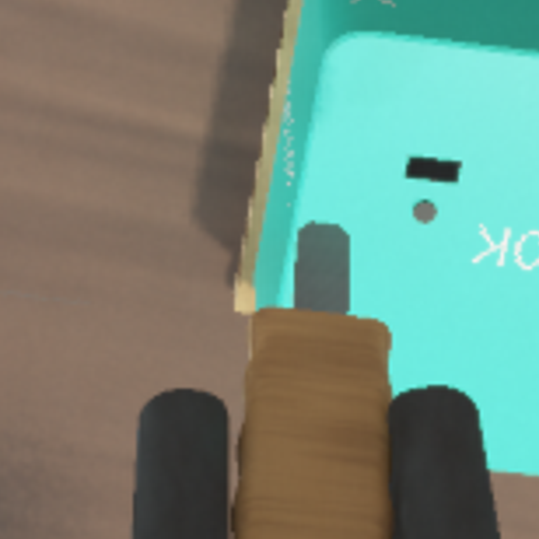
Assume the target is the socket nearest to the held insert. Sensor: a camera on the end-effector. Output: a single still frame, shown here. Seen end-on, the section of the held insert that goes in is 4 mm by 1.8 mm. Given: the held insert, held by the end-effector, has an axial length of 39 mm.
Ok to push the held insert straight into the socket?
No. Tilt the held insert's rear end 4° to the right, pivoting on its tip. Roll it 3° clockwise, as seen from its rear end. Shift the held insert 9.1 mm to the right and 2.5 mm further from the camera. Then push it straight in.

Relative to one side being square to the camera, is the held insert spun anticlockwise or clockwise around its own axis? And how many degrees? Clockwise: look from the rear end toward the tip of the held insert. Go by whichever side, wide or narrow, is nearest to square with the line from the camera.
clockwise, 4°

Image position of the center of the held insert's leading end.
[323, 227]

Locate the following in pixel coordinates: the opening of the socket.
[432, 169]

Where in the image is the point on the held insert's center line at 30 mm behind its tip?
[312, 516]

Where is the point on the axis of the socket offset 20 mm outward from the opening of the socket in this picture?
[459, 331]

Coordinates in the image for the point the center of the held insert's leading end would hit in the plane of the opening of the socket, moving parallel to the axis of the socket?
[318, 156]
